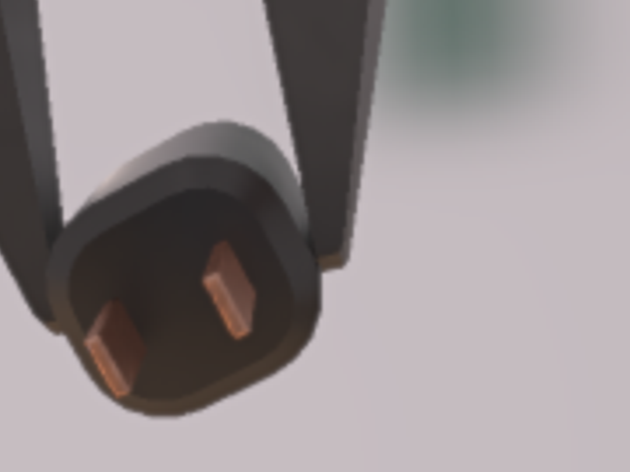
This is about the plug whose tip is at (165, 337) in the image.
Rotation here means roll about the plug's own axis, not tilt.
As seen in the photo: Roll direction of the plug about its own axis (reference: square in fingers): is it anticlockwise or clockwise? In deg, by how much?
14 degrees anticlockwise
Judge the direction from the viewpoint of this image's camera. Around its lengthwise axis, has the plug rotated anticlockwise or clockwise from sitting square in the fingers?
anticlockwise
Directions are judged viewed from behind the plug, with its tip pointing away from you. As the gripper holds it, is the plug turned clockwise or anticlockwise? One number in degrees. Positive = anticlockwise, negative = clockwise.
-14
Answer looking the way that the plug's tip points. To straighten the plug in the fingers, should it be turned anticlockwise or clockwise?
anticlockwise
